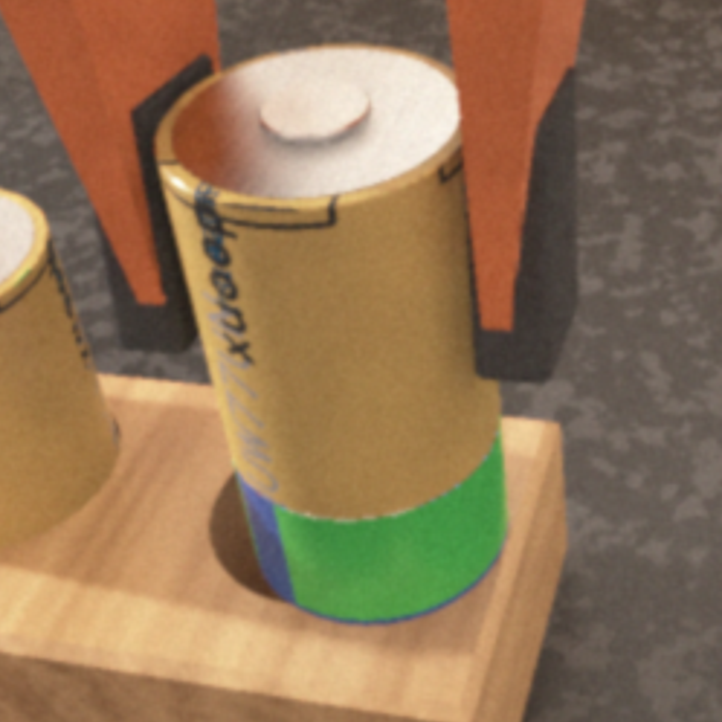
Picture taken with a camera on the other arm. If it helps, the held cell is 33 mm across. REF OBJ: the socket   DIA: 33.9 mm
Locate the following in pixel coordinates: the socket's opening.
x=336, y=507
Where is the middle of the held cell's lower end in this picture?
x=382, y=526
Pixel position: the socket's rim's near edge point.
x=353, y=602
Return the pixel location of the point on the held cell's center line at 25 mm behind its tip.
x=359, y=382
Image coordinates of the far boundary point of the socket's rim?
x=321, y=424
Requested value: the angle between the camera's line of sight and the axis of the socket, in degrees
45
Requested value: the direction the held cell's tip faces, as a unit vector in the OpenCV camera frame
[0.06, 0.78, 0.63]
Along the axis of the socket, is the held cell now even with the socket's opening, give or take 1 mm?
yes
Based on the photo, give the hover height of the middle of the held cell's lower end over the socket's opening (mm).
0.4
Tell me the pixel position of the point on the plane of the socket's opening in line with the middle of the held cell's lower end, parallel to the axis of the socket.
x=383, y=528
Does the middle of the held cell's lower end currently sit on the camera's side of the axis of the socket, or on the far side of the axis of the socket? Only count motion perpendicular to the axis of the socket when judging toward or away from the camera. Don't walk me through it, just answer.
camera's side
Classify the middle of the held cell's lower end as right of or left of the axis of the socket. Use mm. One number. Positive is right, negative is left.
5.5
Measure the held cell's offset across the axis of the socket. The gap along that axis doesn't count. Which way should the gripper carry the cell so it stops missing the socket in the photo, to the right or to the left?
It should carry it to the left.
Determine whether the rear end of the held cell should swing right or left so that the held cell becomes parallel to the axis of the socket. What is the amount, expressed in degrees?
1 deg left
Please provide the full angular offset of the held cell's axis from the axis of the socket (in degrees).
1
